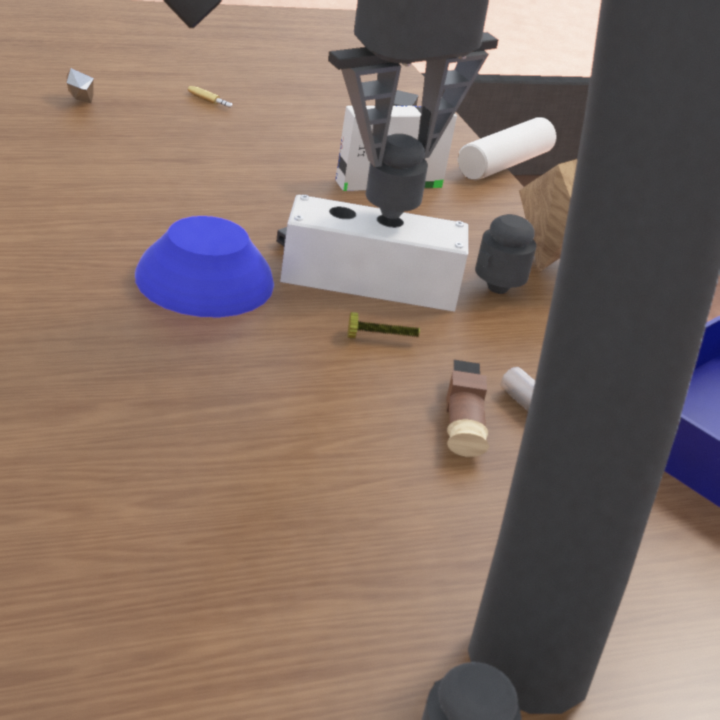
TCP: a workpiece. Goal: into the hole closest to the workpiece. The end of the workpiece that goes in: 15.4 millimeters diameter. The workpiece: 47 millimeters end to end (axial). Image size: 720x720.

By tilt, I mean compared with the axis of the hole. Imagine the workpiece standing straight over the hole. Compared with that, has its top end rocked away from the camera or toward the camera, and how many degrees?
Toward the camera, 4 degrees.
